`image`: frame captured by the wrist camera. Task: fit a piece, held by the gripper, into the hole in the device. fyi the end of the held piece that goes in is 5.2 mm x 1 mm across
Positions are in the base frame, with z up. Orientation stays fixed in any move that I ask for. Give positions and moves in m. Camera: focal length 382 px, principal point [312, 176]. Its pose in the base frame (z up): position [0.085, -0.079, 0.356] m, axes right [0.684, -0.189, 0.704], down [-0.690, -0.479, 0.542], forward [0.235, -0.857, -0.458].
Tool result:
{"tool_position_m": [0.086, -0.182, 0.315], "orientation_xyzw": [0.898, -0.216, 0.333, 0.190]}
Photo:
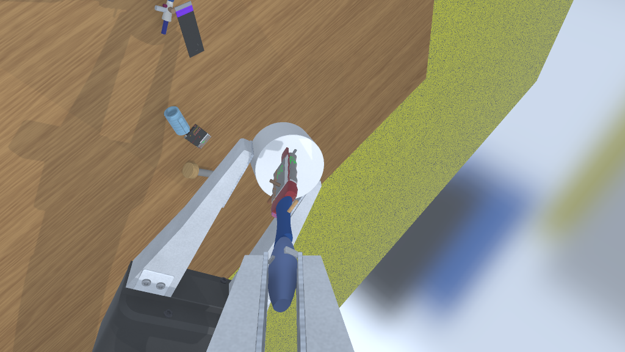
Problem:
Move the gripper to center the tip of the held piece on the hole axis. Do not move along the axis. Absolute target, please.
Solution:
[0.088, -0.187, 0.318]
